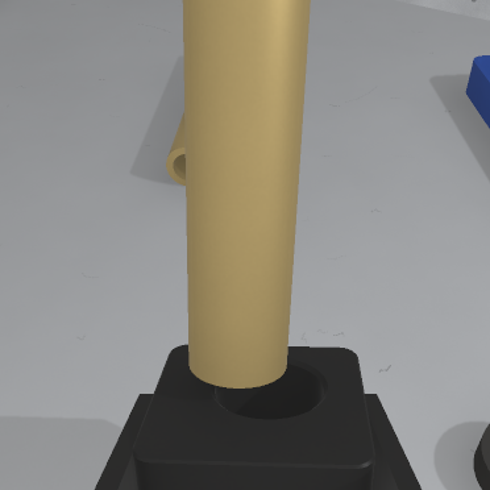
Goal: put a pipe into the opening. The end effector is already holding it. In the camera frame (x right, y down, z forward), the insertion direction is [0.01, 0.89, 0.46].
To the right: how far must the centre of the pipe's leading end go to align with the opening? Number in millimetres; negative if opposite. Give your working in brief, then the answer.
Leading end at [237, 363], opening at [269, 385]
Gap along the axis ≈ 5.3 mm
Pushed straight in, it lands at [238, 384]
Its miss has a component of 30.4 px to the left
Scale that way ≈ 4.57 px/mm
Offset = 30.4 / 4.57 = 6.7 mm
So: 6.7
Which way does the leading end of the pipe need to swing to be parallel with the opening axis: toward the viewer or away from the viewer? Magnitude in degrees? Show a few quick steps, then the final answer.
If it were straight, the pipe would be seen about 60° from end-on
It's seen about 61° from end-on
Its rear end leans 61 - 60 = 1° away from the viewer, so its leading end points toward the viewer
So: 1° away
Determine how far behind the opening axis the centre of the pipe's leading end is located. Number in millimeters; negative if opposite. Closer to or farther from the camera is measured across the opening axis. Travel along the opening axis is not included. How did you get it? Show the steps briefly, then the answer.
Leading end at [237, 363], opening at [269, 385]
Gap along the axis ≈ 5.3 mm
Pushed straight in, it lands at [238, 384]
Its miss has a component of 1.8 px away from the viewer
Scale that way ≈ 2.42 px/mm
Offset = 1.8 / 2.42 = 0.7 mm
So: 0.7
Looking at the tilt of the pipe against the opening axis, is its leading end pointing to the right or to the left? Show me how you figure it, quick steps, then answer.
Leading end at [237, 363]
50 mm back along its center line: [243, 117]
If it were straight, that would be at [230, 118]
The difference has a component of 13.1 px to the right
At about 5.62 px/mm, that's 13.1 / 5.62 = 2.3 mm
Its rear end leans asin(2.3 / 50) = 3° that way, so its leading end points to the left
So: left
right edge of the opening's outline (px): [323, 384]
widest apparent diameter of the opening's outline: 109 px
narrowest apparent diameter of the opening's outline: 58 px
